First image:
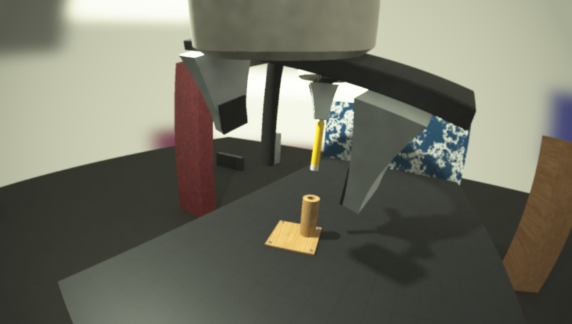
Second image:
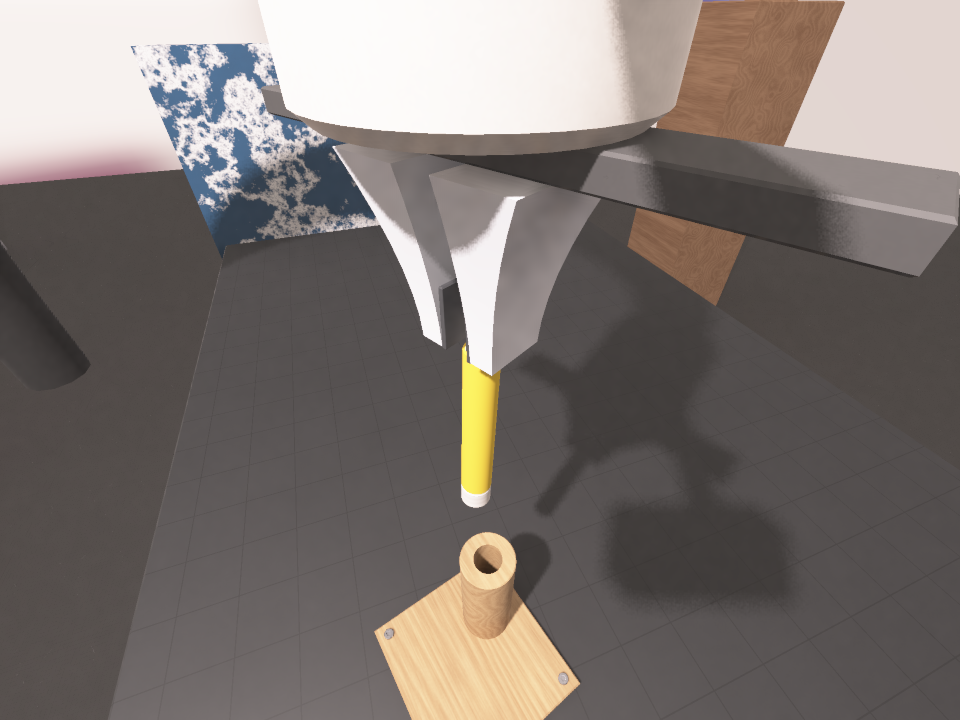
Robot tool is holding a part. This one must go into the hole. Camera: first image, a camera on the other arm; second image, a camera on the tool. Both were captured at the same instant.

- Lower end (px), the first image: (314, 170)
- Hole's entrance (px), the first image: (311, 198)
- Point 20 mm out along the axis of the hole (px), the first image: (312, 184)
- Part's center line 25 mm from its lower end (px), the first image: (316, 152)
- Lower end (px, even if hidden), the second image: (475, 496)
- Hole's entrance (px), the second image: (487, 558)
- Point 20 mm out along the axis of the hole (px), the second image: (488, 534)
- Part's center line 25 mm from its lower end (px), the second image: (477, 451)
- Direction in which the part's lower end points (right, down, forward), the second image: [-0.03, 0.79, 0.61]
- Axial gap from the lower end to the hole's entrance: 38.2 mm
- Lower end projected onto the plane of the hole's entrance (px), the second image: (476, 546)
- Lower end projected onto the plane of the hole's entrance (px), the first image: (311, 196)

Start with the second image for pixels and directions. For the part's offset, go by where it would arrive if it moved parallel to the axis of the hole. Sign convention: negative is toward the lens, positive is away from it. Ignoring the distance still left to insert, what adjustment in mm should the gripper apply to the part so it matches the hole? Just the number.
-5.1

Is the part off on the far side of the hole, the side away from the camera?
Yes

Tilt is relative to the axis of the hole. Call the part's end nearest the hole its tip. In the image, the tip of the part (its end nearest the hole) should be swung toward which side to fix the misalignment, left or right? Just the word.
right

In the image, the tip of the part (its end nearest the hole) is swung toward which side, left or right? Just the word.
left

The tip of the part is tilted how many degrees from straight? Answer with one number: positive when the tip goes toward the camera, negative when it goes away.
+2°

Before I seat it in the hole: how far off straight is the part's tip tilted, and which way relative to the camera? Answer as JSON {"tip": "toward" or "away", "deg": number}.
{"tip": "toward", "deg": 2}
